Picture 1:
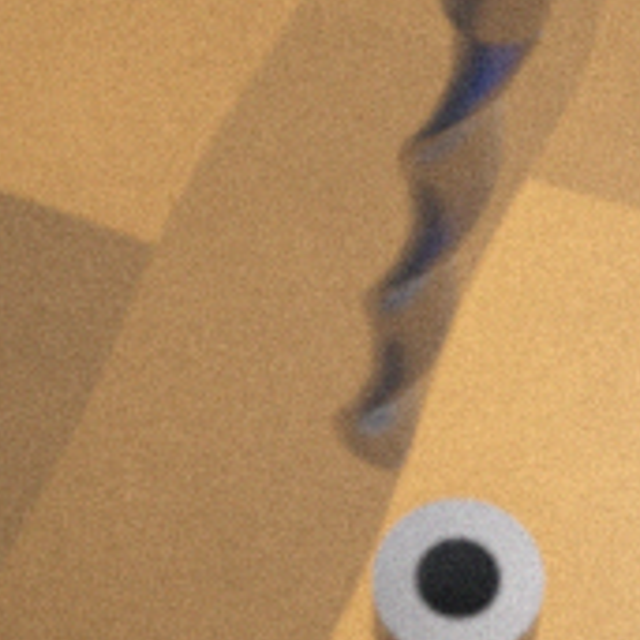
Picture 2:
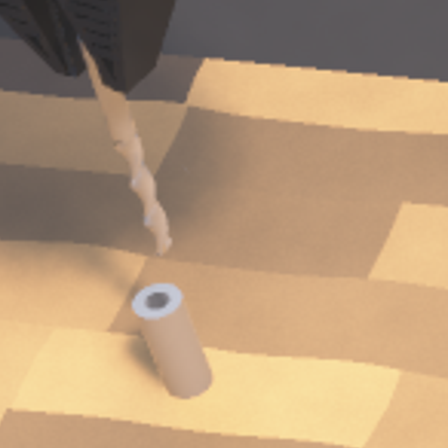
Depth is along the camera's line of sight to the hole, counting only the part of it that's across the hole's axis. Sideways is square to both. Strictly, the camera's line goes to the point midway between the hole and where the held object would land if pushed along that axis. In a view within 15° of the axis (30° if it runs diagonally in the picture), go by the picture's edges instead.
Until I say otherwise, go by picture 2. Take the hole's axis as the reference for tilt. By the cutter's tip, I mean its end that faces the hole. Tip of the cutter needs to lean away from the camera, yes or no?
No

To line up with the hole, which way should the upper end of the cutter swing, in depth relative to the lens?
Away from the lens

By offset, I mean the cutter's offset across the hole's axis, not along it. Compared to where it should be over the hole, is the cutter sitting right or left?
right

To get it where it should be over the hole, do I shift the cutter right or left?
left

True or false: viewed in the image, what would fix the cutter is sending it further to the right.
False

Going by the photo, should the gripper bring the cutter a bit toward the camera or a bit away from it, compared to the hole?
A bit toward the camera, 3.9 mm.

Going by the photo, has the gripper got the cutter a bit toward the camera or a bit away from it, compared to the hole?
A bit away from the camera, 3.9 mm.

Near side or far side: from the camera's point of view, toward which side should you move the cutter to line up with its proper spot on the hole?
Near side
